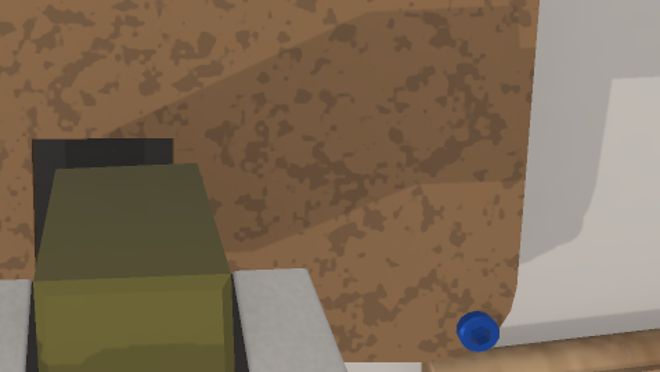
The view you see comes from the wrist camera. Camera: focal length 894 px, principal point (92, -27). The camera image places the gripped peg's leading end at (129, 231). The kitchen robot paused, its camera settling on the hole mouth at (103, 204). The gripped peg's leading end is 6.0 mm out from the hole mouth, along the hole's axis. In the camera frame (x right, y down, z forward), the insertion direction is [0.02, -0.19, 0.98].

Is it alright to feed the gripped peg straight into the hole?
Not yet. Tilt the gripped peg's back end 5° further from the camera, pivoting on its leading end. Twist it 2° clockwise, as seen from its back end. Shift the gripped peg 4 mm to the left and 1 mm nearer to the camera. Then guide it straight in.
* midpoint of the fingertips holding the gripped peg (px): (133, 303)
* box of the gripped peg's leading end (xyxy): [64, 168, 194, 293]
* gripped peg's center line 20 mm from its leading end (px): (132, 297)
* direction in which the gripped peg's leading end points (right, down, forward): [0.02, -0.10, 0.99]
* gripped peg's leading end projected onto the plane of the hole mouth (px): (128, 212)
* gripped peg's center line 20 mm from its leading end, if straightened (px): (132, 311)
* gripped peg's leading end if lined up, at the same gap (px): (102, 223)
